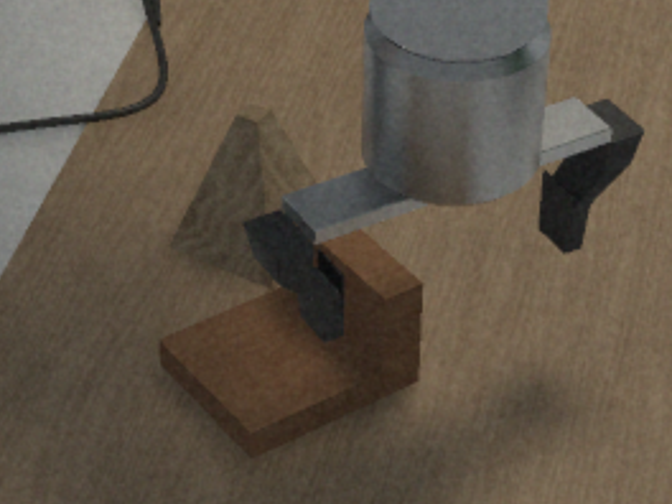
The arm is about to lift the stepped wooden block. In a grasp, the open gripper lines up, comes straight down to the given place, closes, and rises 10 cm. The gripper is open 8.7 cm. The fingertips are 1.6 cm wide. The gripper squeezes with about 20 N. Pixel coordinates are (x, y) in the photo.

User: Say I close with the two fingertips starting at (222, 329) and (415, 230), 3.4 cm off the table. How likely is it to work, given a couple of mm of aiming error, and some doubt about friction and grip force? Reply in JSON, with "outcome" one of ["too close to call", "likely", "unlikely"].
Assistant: {"outcome": "likely"}
